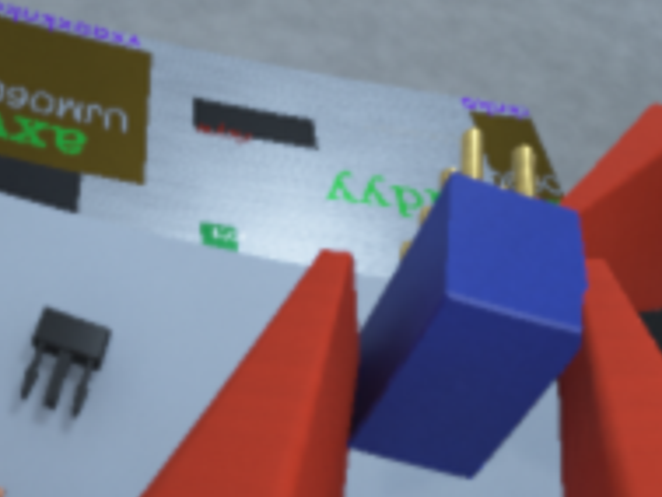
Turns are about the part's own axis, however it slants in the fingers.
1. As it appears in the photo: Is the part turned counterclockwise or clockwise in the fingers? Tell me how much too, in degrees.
21.7 degrees clockwise

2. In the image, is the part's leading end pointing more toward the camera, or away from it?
Away
